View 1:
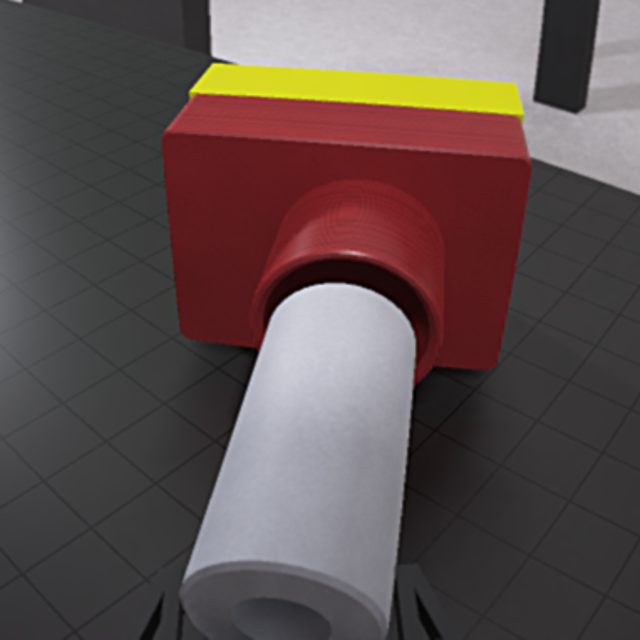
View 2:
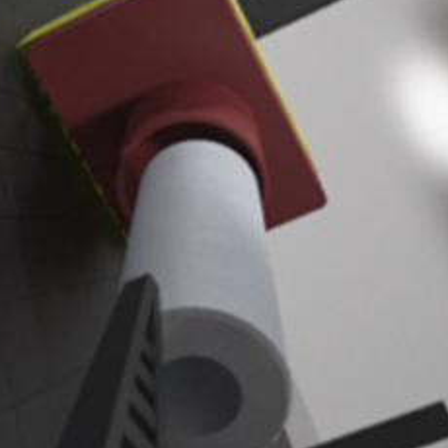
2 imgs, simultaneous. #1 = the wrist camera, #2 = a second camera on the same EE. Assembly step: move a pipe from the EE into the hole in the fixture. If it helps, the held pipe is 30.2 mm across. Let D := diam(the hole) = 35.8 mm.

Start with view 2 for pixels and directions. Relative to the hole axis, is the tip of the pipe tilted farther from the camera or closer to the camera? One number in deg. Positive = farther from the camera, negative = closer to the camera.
0
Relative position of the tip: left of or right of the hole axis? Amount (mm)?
right, 2 mm
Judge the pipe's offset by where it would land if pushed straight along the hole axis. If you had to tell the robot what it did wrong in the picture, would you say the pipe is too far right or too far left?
I'd say it's too far right.
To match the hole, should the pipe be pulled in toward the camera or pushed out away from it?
Pushed out
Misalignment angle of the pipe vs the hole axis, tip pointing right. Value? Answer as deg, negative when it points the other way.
0
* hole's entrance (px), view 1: (344, 333)
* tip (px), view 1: (341, 344)
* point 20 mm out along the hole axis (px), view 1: (332, 398)
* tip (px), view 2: (198, 196)
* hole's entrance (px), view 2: (189, 188)
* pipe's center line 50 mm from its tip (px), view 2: (196, 332)
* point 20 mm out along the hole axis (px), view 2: (188, 228)
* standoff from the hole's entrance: 7 mm
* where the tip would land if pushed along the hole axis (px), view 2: (198, 183)
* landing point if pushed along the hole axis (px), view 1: (345, 324)
